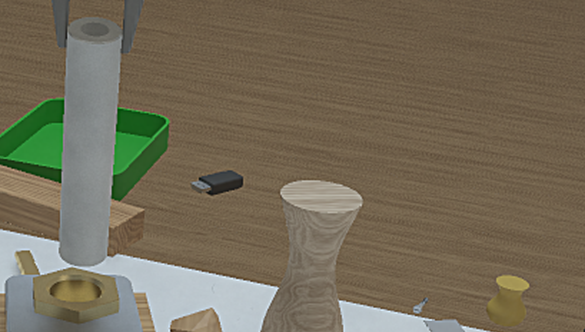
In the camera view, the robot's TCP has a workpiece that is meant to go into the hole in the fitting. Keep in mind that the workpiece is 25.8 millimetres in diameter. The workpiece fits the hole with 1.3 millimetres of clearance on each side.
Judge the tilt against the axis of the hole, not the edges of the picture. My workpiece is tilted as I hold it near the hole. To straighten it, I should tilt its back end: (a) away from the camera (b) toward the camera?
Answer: a
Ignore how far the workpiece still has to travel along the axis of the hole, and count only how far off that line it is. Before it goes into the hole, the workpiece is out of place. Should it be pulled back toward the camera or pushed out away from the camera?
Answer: Pushed out
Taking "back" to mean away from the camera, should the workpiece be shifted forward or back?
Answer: back
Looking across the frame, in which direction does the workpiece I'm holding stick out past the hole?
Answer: To the right.
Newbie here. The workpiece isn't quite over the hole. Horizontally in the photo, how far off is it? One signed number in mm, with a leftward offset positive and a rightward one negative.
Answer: -3 mm
